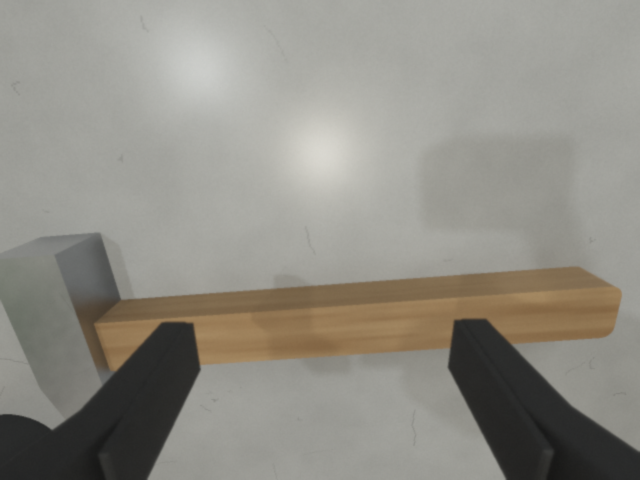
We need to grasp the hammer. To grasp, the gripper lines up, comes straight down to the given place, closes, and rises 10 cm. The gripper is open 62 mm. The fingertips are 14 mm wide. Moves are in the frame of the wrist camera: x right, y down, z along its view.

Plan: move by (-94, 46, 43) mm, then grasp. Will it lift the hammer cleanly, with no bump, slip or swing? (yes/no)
no

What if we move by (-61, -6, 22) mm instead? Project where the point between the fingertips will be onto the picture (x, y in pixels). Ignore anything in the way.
(125, 303)

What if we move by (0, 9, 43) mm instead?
(322, 333)
